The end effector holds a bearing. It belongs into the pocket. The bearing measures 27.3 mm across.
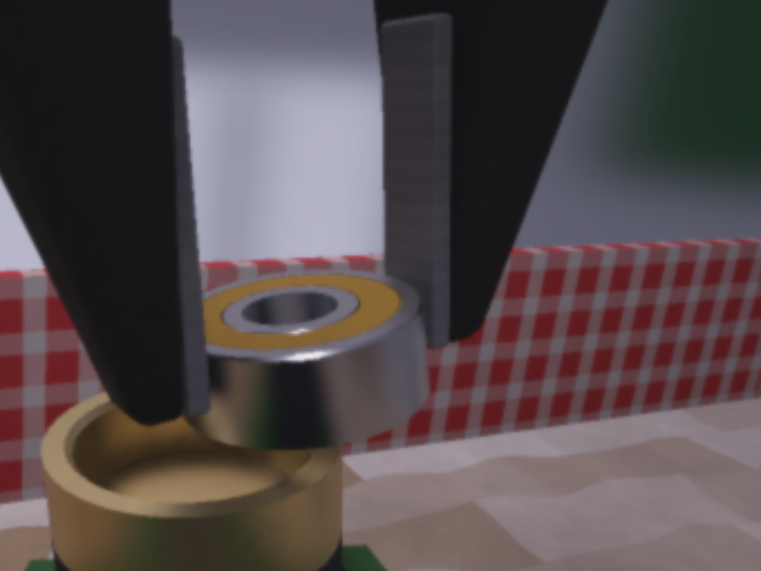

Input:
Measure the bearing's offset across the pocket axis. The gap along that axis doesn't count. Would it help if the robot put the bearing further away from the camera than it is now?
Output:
Yes

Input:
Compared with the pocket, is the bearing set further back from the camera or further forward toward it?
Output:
Further forward

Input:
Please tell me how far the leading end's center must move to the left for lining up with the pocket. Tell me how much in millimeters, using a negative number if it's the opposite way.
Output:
12.8

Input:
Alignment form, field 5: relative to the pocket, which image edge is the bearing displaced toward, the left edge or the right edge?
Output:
Right edge

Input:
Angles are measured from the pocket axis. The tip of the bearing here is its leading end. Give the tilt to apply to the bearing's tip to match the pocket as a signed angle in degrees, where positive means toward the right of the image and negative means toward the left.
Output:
-5°

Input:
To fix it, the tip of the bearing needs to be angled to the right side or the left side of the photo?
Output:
It needs to be angled to the left side.

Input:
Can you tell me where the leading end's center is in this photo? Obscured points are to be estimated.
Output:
(299, 388)

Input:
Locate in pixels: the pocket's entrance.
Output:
(188, 433)

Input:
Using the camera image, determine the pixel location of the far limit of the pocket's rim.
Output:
(193, 386)

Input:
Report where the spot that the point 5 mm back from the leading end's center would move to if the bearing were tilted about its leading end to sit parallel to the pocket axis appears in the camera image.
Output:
(298, 346)

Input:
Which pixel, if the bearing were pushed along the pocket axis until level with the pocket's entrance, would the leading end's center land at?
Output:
(300, 439)
